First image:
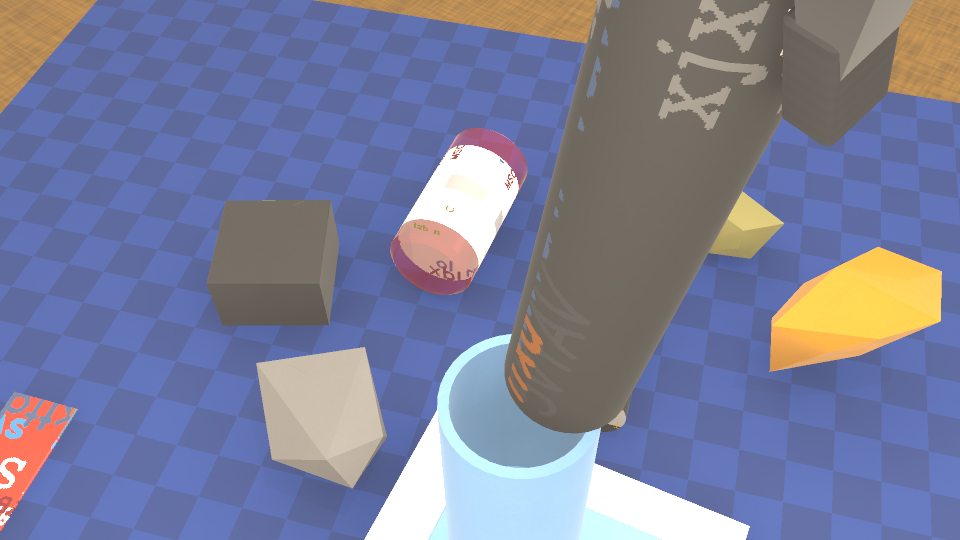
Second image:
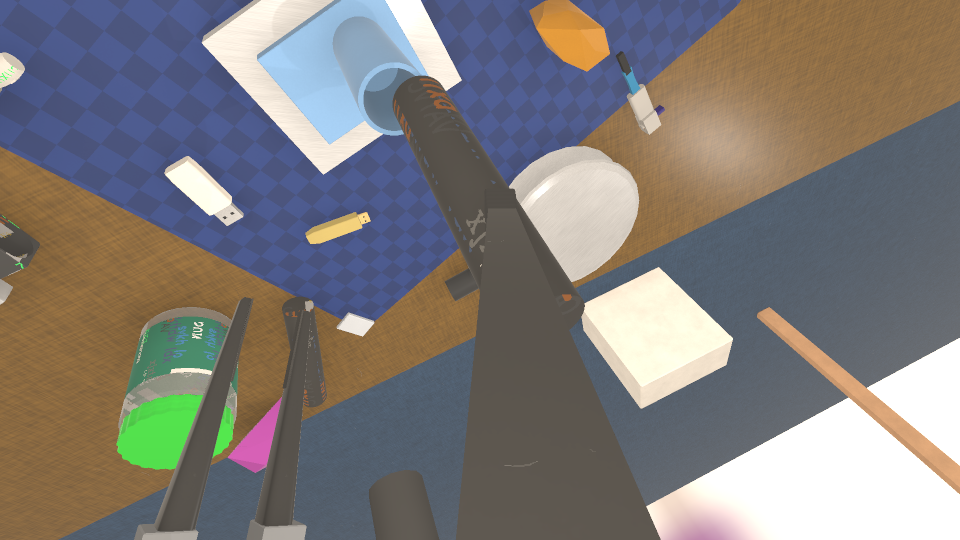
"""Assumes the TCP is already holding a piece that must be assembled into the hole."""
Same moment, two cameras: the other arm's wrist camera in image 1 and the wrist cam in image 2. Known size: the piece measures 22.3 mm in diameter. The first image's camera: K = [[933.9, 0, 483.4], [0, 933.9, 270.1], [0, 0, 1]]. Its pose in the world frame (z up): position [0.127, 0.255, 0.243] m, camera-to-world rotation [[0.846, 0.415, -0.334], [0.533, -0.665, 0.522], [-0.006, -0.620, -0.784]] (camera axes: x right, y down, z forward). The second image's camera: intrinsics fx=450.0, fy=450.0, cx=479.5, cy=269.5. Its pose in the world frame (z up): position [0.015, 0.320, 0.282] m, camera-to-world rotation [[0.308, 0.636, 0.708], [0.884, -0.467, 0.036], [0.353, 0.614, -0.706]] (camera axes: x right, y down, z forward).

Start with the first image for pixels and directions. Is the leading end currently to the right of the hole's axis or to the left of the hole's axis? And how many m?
Right, 0.0078 m
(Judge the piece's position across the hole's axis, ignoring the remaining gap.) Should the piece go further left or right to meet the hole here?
left
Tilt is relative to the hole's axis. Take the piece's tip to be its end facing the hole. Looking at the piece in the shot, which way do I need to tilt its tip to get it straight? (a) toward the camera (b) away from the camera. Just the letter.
a
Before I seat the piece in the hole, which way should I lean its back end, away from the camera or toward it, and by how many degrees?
Away from the camera, by 6 degrees.
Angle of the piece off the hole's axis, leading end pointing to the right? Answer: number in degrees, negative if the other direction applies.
-7
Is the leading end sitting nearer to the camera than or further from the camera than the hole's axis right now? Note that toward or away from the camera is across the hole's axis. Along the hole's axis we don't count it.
Further
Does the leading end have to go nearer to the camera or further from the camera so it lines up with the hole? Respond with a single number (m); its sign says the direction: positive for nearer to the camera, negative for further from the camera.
0.0057
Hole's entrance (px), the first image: (520, 402)
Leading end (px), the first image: (567, 373)
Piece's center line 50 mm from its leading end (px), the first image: (634, 203)
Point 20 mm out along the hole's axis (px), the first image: (523, 336)
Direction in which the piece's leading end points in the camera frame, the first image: [-0.10, 0.53, 0.84]
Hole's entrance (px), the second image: (395, 100)
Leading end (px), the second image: (419, 102)
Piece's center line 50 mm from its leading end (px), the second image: (461, 176)
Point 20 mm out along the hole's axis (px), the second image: (407, 119)
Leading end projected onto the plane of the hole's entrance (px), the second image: (418, 101)
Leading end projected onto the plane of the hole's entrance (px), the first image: (567, 378)
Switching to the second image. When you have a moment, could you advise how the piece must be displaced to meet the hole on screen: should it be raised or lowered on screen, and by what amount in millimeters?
Raised, 1.5 mm
